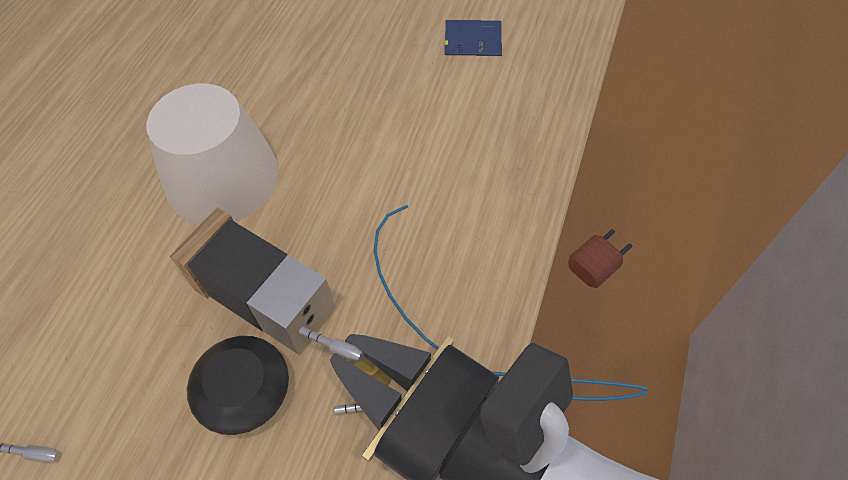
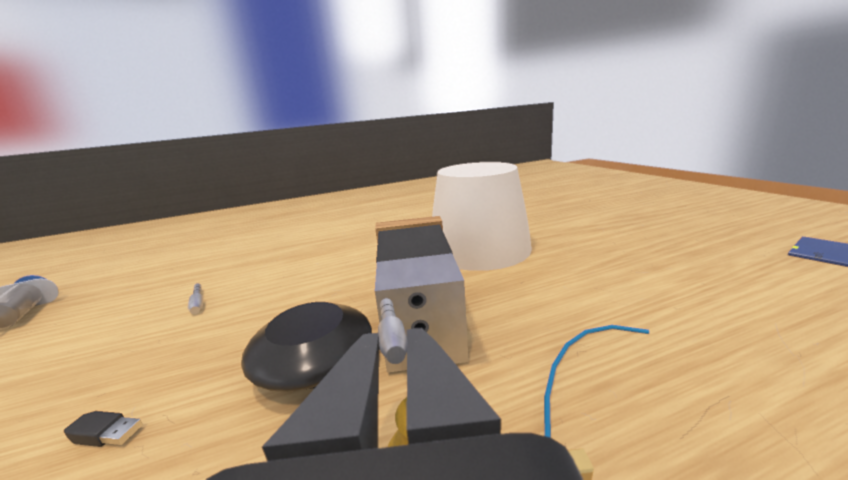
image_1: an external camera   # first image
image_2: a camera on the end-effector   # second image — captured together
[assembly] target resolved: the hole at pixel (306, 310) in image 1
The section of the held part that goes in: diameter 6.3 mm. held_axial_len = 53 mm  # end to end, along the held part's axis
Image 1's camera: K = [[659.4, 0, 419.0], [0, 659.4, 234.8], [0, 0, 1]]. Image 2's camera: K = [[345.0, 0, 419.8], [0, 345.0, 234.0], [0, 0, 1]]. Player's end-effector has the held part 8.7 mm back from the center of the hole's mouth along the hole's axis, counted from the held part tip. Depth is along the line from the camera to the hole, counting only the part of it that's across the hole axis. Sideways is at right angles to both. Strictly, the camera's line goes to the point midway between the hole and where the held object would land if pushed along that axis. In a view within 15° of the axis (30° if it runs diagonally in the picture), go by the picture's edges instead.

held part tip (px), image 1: (300, 330)
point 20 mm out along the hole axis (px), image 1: (327, 323)
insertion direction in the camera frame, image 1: [-0.83, -0.46, 0.30]
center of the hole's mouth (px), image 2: (417, 300)
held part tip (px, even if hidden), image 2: (386, 303)
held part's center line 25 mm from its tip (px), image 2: (389, 323)
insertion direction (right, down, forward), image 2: [-0.09, -0.33, 0.94]
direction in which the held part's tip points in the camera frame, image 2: [-0.16, -0.15, 0.97]
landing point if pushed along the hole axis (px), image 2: (386, 295)
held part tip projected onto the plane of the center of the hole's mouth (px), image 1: (291, 324)
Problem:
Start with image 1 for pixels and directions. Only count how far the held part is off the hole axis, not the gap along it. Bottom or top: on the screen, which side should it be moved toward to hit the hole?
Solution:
top
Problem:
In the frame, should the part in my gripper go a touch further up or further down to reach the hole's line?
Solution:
up
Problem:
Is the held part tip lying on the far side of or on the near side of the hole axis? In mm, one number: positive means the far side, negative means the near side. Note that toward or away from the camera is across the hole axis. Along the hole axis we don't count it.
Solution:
-9.2
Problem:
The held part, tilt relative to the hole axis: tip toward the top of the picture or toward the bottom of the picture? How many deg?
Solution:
8° down
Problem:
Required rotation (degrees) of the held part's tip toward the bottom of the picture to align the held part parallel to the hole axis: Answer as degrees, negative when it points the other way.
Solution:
-8
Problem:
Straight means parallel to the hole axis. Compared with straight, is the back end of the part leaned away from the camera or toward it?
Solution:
Toward the camera
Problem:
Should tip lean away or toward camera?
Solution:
toward
